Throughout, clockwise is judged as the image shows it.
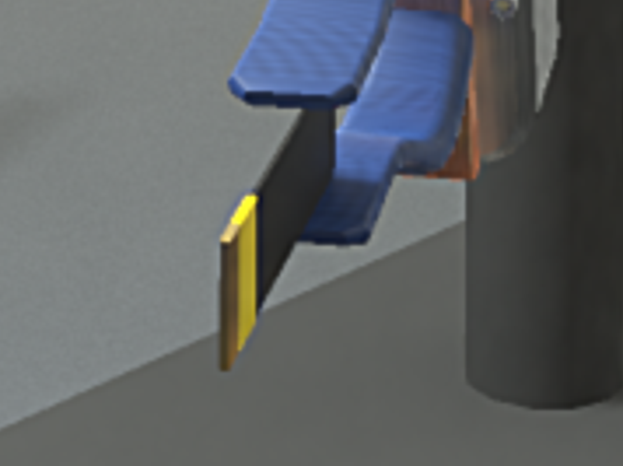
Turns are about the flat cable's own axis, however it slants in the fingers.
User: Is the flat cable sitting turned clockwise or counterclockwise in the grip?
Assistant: Clockwise
